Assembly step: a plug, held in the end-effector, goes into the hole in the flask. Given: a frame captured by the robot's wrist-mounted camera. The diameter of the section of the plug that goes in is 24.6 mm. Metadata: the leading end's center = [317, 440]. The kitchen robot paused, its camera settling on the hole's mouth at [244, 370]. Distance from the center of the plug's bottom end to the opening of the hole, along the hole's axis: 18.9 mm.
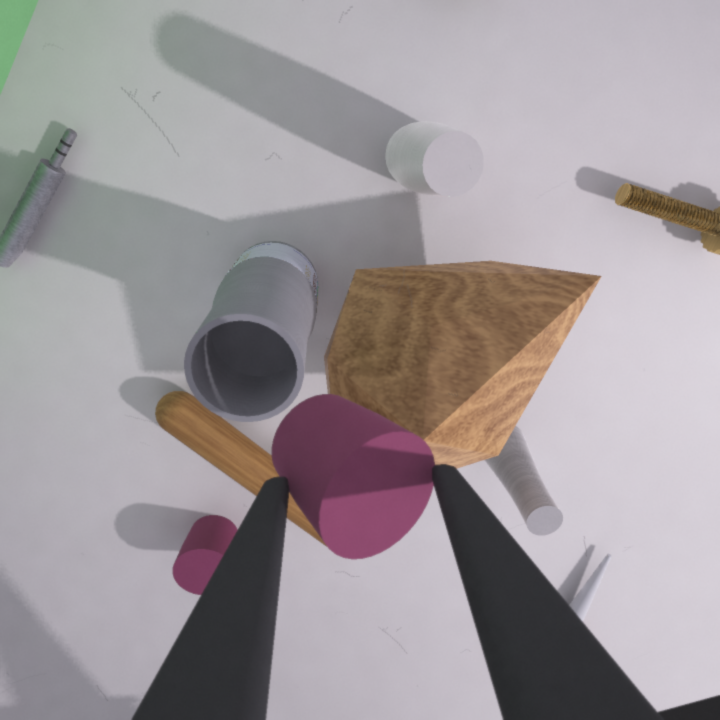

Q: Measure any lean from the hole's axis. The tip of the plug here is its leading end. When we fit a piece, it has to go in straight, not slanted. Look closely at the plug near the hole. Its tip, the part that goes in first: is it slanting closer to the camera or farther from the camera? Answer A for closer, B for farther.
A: B
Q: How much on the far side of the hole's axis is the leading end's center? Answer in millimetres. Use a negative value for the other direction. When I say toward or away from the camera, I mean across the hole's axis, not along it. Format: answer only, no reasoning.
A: 4.8
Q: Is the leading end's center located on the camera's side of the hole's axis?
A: No
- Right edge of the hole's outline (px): [296, 379]
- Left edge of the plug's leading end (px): [272, 443]
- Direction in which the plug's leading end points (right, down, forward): [-0.55, -0.31, 0.78]
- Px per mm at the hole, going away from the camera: 3.7
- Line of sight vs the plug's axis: 40 degrees
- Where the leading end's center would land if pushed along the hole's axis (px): [318, 400]
